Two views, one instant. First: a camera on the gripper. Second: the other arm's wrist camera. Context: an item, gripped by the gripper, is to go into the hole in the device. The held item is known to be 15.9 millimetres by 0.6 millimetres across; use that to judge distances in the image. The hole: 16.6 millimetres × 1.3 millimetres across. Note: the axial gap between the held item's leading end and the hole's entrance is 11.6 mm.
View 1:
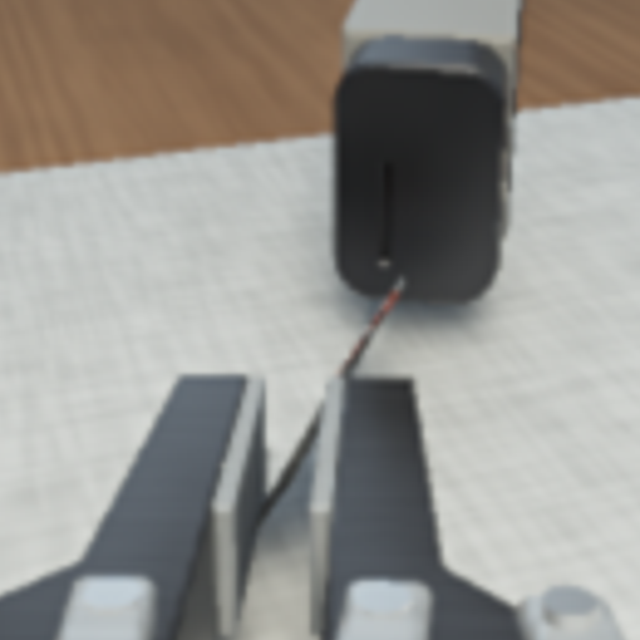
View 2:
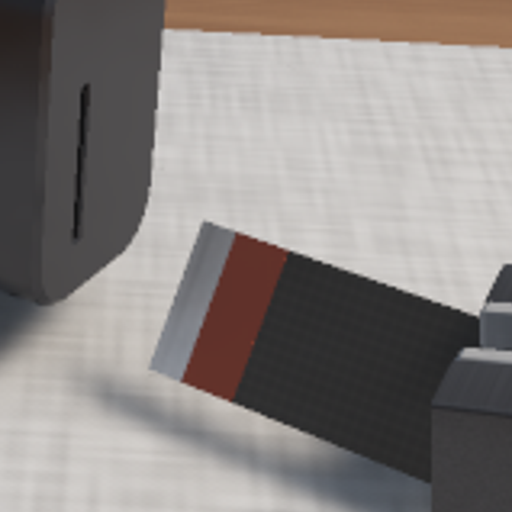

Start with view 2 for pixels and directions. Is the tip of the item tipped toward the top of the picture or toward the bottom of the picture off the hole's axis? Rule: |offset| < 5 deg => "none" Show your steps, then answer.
Tip at (176, 295)
20 mm back along its center line: (350, 361)
If it were straight, that would be at (363, 350)
The difference has a component of 12.9 px toward the bottom of the picture
At about 10.5 px/mm, that's 12.9 / 10.5 = 1.2 mm
Its rear end leans asin(1.2 / 20) = 3° that way, so its tip points toward the top of the picture
=> none
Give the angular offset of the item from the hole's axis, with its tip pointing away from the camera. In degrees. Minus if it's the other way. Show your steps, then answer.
If it were straight, the item would be seen about 69° from end-on
It's seen about 62° from end-on
Its rear end leans 69 - 62 = 7° nearer to the camera, so its tip points further from the camera
=> 7
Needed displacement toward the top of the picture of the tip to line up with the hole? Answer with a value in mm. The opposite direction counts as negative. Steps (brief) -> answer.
Tip at (176, 295), hole at (81, 165)
Gap along the axis ≈ 11.6 mm
Pushed straight in, it lands at (76, 265)
Its miss has a component of 97.5 px toward the bottom of the picture
Scale that way ≈ 9.91 px/mm
Offset = 97.5 / 9.91 = 9.8 mm
=> 9.8
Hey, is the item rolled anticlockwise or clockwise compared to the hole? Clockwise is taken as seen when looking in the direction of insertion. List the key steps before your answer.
Across its tip, its midline runs from (149, 368) to (204, 221)
Matched to the hole, that would run from (171, 363) to (182, 224)
So it's rolled about 30° clockwise
=> Clockwise
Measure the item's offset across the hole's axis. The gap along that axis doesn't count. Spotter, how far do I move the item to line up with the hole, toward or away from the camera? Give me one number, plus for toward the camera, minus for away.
+5.4 mm
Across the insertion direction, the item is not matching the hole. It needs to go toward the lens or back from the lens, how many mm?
Toward the lens, 5.4 mm.
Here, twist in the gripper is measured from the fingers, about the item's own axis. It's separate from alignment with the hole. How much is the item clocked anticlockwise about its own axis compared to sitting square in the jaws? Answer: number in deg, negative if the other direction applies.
-30
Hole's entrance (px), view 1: (385, 215)
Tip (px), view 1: (376, 317)
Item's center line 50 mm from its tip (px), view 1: (259, 523)
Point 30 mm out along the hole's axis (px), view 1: (359, 310)
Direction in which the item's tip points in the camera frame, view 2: [-0.78, -0.35, 0.53]
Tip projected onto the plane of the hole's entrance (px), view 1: (385, 281)
